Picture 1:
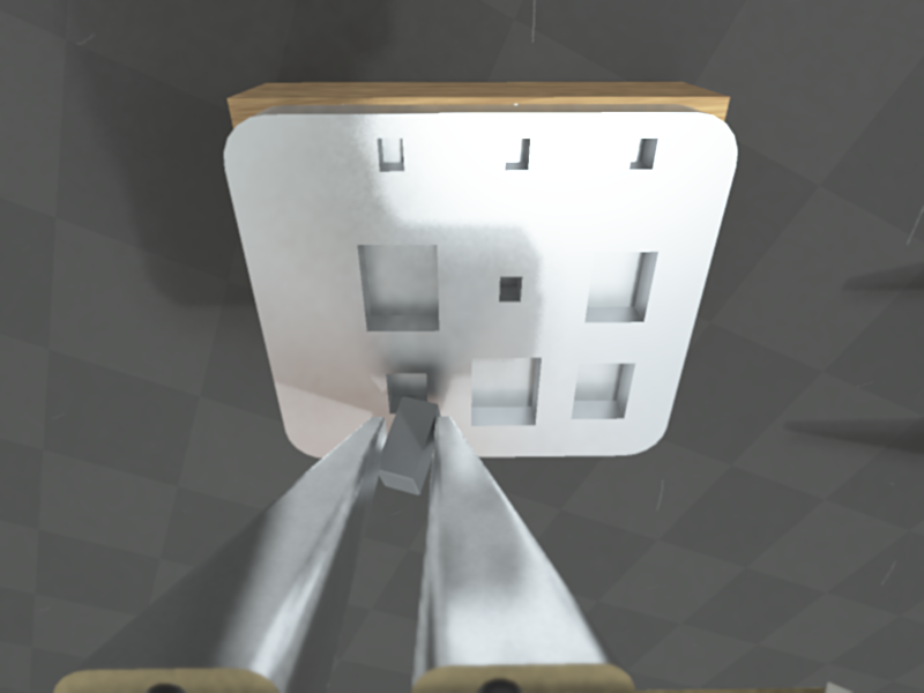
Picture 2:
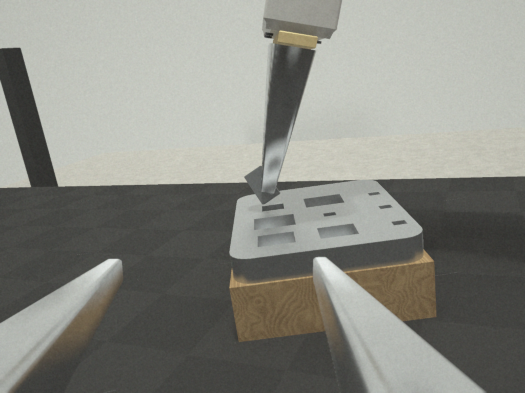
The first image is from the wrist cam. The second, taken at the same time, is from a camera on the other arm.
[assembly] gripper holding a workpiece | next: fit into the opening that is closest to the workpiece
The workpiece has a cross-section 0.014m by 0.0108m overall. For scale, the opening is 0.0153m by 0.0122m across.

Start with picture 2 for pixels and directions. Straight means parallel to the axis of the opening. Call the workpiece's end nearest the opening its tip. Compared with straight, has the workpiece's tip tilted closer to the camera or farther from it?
Closer to the camera.
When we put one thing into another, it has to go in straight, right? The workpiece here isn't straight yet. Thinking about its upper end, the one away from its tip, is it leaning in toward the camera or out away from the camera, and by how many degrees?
Out away from the camera, 19 degrees.
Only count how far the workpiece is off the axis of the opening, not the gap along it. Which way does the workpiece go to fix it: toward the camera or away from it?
Away from the camera, 5.4 mm.
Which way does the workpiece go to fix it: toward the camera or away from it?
Away from the camera, 5.4 mm.
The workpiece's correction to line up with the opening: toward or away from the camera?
Away
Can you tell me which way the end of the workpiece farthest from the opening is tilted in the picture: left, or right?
Left
